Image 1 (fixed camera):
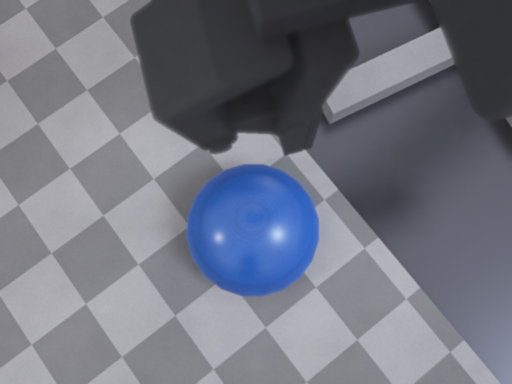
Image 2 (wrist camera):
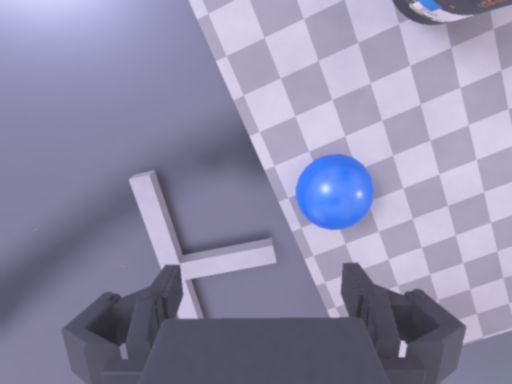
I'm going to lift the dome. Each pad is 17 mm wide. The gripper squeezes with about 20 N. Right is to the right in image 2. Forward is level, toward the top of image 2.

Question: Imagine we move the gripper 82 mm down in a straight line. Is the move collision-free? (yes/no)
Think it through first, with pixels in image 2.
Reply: Path of the gripper's tip: (261, 279) to (260, 212)
Height above the table: 98 mm to 16 mm
After 72 mm, a finger hits the dome at (327, 206).
Answer: no
